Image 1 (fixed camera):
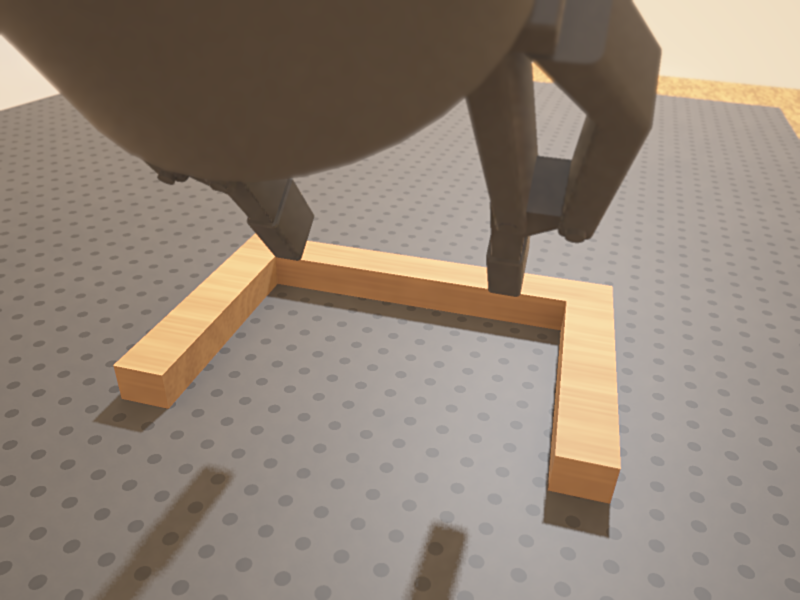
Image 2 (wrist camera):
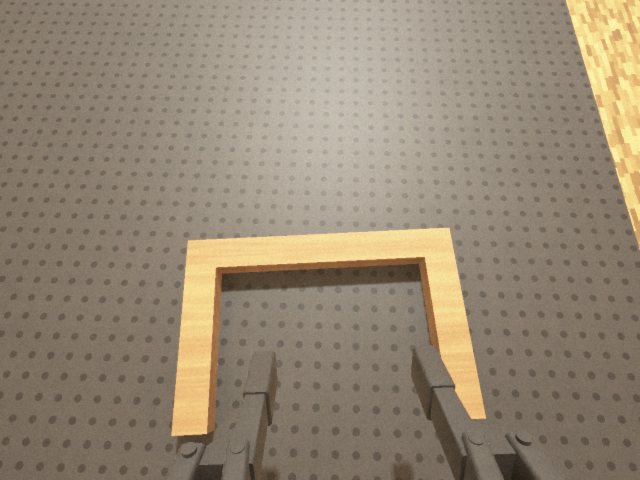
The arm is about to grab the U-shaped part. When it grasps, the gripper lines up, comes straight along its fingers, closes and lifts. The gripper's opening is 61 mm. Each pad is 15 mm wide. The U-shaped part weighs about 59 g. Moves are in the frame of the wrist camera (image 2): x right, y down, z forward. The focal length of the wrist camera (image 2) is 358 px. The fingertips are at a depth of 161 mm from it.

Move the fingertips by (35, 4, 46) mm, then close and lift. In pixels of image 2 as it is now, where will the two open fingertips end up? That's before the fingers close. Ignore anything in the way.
(347, 346) and (452, 342)

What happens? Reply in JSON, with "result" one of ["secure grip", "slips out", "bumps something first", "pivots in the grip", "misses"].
{"result": "bumps something first"}

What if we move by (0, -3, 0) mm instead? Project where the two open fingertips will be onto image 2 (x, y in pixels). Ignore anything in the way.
(276, 359) and (411, 354)

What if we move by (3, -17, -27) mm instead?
(275, 347) and (437, 341)

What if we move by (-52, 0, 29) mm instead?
(184, 346) and (299, 343)

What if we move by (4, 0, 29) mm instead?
(291, 347) and (405, 343)

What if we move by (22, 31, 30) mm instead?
(325, 403) and (438, 399)

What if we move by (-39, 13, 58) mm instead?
(223, 354) and (323, 351)

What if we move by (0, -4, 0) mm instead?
(276, 358) and (411, 354)

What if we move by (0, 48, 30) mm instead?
(283, 436) and (397, 432)
